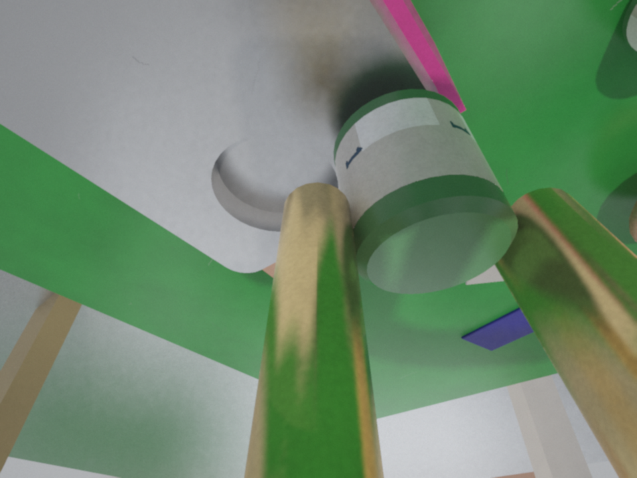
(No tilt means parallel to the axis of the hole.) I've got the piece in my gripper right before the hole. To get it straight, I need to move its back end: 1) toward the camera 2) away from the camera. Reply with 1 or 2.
1

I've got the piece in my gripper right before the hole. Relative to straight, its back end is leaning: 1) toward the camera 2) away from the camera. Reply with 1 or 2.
2

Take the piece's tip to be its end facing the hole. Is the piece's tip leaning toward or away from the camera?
It's leaning toward the camera.

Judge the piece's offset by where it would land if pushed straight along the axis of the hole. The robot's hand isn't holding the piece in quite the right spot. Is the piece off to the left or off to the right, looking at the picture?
It's off to the right.

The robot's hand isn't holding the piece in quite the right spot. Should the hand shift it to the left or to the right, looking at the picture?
It should shift it to the left.

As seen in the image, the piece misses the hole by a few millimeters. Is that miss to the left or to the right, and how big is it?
To the right, 33 mm

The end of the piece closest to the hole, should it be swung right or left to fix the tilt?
It should be swung right.

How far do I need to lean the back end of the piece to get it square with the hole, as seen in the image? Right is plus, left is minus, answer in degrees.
-7°

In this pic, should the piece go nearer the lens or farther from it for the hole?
Farther

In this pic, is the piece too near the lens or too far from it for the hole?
Too near

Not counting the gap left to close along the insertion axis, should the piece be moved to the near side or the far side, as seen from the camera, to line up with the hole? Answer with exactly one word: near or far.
far
